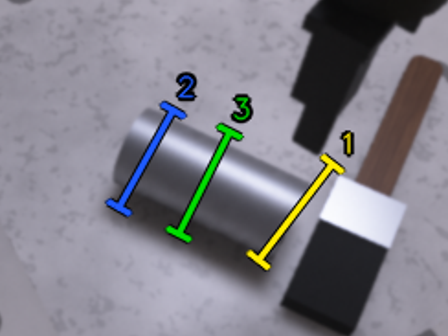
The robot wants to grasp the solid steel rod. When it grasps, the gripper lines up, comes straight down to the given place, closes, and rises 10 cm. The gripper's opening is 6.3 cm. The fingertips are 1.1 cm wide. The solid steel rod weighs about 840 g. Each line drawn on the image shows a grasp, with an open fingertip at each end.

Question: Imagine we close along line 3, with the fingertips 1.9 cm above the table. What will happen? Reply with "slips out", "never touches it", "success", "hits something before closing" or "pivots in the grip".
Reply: success
